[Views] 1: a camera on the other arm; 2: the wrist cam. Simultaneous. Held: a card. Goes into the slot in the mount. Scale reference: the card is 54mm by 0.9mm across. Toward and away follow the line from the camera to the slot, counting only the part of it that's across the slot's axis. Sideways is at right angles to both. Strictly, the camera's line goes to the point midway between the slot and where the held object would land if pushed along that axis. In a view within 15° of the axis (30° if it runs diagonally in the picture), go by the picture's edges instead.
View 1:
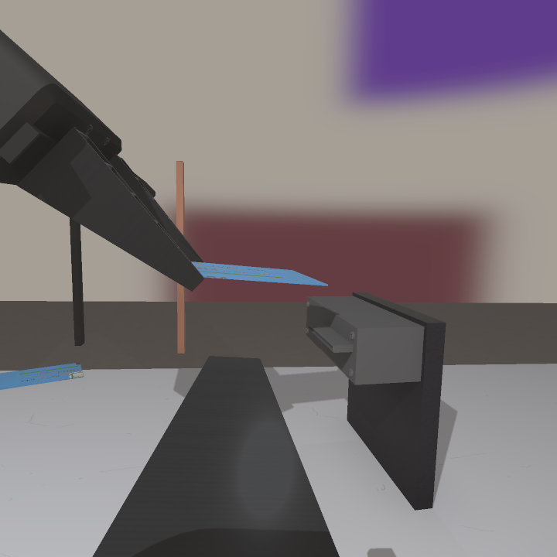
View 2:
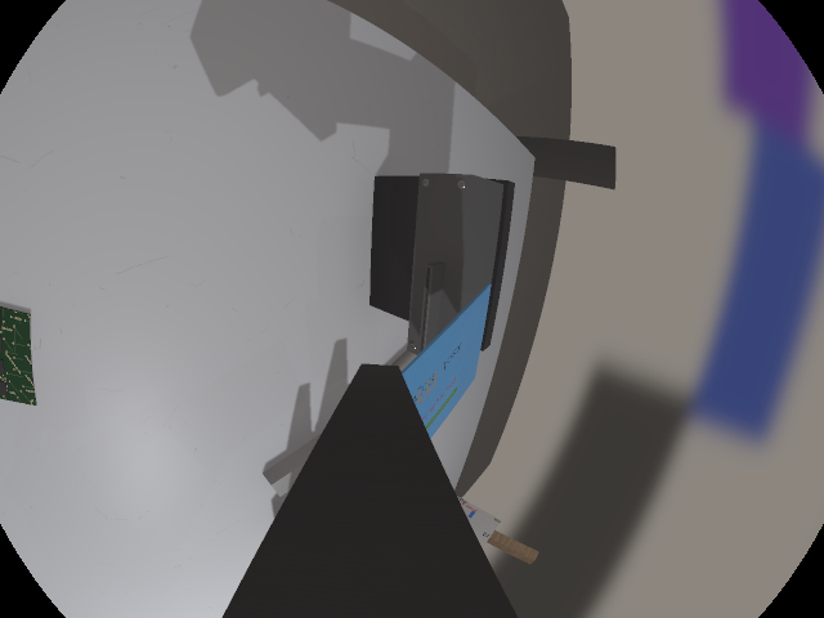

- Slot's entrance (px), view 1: [319, 336]
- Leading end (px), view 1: [308, 277]
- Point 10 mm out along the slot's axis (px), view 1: [304, 336]
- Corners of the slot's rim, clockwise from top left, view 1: [308, 325], [332, 346], [332, 349], [308, 327]
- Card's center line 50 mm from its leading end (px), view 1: [234, 271]
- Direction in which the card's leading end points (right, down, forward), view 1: [0.93, 0.07, 0.37]
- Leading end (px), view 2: [482, 336]
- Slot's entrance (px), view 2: [424, 316]
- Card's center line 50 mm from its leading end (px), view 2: [422, 410]
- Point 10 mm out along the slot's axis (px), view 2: [412, 321]
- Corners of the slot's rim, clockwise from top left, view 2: [427, 268], [430, 269], [421, 359], [419, 358]
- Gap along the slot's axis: 6.9 mm
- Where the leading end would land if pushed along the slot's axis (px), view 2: [488, 331]
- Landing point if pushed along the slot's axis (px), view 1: [318, 277]

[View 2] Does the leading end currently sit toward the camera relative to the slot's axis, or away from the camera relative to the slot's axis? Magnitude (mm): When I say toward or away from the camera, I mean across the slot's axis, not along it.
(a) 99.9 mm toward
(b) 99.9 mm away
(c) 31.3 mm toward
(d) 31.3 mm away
c

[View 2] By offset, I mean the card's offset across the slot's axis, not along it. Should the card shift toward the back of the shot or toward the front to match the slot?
Toward the back

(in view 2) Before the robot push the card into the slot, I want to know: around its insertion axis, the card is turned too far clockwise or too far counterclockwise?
Too far clockwise

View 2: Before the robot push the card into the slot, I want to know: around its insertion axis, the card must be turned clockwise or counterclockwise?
Counterclockwise

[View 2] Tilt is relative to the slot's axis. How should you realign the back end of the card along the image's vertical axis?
Tilt it up

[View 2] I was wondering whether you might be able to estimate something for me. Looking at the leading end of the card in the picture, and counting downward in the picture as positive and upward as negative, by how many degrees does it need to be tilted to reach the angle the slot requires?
+11°
